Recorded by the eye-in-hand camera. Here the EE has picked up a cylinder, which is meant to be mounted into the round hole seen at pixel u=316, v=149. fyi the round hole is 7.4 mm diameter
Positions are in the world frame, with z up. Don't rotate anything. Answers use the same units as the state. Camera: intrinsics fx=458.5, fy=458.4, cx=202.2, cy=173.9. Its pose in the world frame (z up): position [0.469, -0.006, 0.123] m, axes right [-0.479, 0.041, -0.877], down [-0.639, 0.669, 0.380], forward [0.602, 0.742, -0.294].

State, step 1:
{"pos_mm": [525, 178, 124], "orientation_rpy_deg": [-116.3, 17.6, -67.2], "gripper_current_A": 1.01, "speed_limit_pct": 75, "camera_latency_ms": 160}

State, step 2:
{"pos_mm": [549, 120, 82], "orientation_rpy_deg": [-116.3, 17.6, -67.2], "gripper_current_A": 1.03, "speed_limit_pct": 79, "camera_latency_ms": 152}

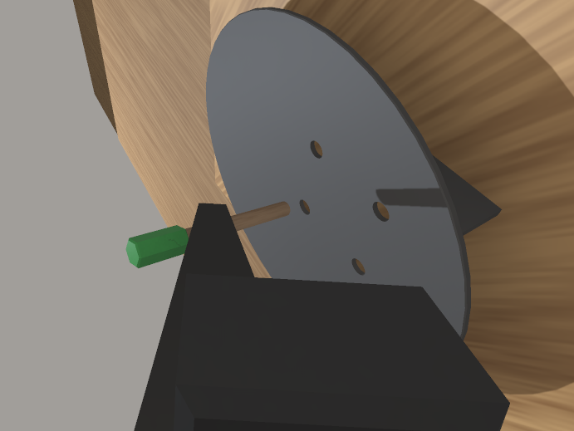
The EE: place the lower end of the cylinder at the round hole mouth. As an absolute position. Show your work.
Now at [549, 120, 82]
Move by [12, -10, -22]
x: 549 + 12 = 561
y: 120 - 10 = 110
z: 82 - 22 = 60
Answer: [561, 110, 60]

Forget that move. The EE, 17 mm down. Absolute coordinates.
[549, 120, 65]

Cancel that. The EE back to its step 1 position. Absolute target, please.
[525, 178, 124]
